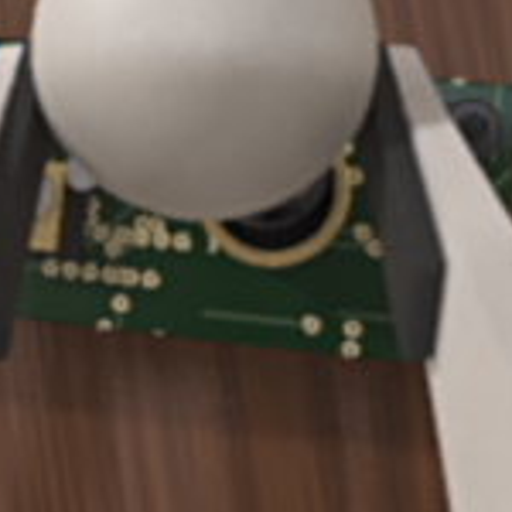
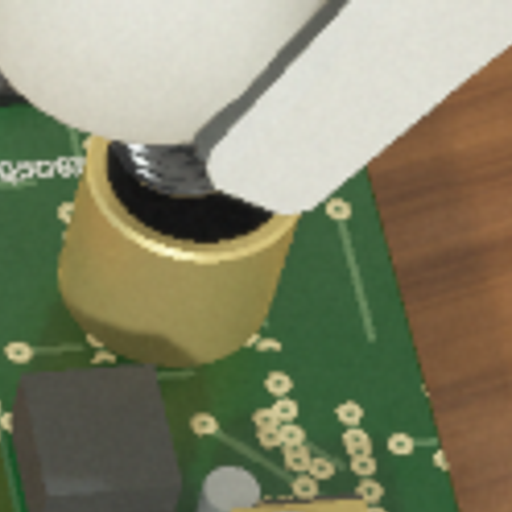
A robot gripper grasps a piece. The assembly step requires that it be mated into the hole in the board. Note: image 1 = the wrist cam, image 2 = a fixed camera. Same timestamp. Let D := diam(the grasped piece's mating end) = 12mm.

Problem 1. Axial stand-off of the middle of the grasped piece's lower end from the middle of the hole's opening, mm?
5.3 mm
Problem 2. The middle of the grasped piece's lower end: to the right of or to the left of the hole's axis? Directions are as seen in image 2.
left
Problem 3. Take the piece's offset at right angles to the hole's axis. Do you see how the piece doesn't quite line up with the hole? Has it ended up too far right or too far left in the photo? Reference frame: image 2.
It's ended up too far left.
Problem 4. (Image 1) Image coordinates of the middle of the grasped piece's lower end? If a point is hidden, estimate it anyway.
(270, 173)
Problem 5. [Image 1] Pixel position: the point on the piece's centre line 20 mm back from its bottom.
(226, 88)
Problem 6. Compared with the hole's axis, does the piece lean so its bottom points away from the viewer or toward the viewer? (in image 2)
away
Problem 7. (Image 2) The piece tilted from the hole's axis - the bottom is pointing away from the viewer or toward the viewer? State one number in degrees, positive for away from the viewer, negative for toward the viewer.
16
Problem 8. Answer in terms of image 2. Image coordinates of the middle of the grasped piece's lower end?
(194, 124)
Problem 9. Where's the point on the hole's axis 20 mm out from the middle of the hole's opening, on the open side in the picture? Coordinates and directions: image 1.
(262, 177)
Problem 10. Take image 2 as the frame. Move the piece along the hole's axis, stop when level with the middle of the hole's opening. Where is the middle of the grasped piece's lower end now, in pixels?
(181, 171)
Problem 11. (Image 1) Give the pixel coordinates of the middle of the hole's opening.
(272, 187)
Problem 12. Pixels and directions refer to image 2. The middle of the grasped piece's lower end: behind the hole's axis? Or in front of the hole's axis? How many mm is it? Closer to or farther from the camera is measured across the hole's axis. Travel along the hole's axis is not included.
0.5 mm in front
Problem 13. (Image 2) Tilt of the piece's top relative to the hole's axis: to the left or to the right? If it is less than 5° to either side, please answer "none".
left
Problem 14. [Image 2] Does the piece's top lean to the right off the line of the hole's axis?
no
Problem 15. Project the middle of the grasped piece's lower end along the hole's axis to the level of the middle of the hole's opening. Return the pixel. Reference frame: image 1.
(273, 176)
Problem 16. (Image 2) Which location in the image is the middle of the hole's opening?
(197, 169)
